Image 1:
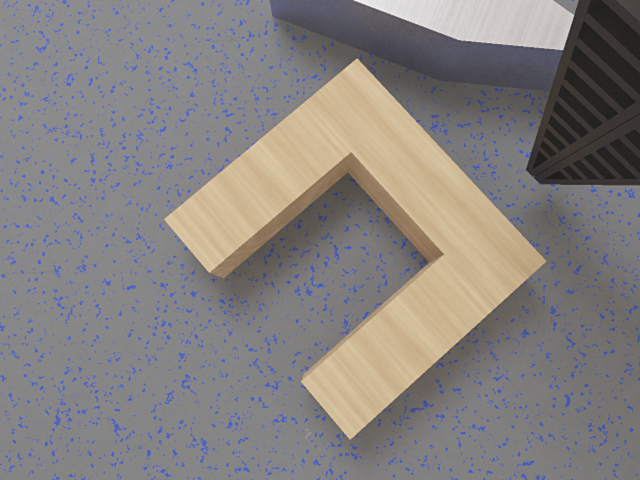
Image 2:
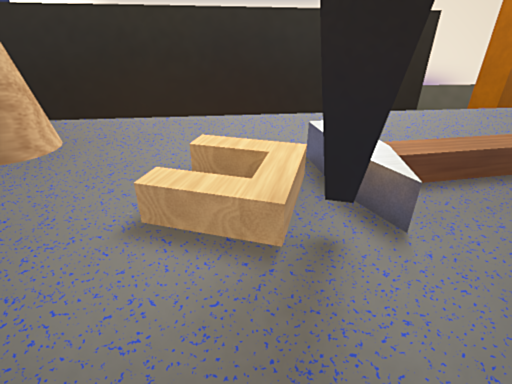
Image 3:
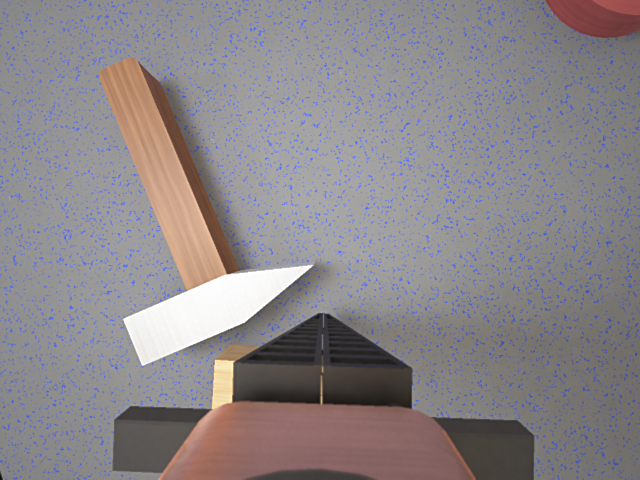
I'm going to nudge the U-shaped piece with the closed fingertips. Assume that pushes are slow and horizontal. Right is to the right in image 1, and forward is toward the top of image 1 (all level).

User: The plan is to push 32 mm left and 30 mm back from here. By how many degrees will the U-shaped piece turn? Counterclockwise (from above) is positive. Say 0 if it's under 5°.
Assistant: -19
